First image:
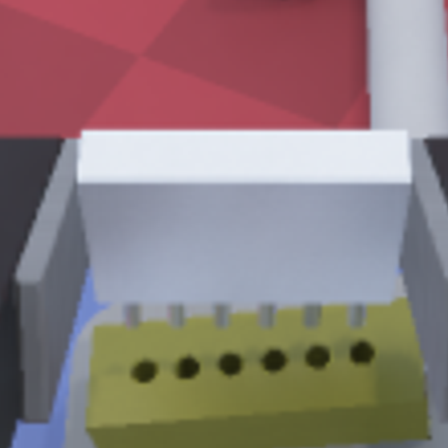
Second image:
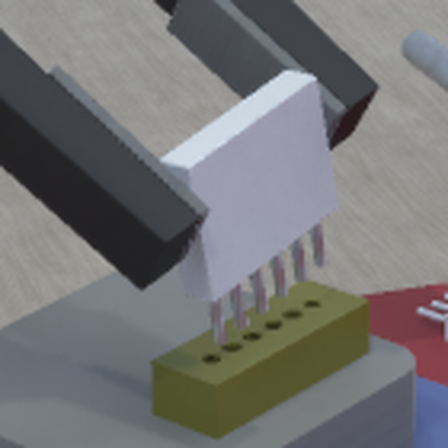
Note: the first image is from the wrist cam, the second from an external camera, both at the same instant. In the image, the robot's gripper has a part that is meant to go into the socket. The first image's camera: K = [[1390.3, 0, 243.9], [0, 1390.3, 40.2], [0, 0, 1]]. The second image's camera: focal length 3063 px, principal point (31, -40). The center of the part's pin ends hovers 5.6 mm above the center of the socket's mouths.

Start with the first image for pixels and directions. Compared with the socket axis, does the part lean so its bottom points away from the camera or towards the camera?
Away
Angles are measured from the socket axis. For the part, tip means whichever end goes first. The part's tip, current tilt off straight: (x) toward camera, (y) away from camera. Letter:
y
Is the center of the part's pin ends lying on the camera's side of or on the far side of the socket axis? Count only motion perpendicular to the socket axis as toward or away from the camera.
Far side
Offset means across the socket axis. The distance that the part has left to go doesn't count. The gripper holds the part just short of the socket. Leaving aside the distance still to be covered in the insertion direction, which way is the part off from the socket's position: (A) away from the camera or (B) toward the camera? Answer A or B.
A
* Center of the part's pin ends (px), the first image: (244, 320)
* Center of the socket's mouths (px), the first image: (251, 361)
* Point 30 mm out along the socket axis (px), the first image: (203, 213)
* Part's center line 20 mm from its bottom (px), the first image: (244, 228)
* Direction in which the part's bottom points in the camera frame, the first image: [0.00, 0.63, 0.78]
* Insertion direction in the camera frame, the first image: [0.17, 0.66, 0.73]
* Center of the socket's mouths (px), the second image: (262, 330)
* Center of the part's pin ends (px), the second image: (272, 302)
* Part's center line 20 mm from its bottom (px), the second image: (252, 192)
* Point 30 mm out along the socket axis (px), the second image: (260, 155)
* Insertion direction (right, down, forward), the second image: [0.04, 0.94, 0.33]
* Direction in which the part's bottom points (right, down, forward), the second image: [0.19, 0.90, 0.40]
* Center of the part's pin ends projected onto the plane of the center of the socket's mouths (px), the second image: (272, 333)
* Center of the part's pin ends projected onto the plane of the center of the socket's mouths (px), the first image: (252, 345)
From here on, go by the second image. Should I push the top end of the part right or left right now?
Right
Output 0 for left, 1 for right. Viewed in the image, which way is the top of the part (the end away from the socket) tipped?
0
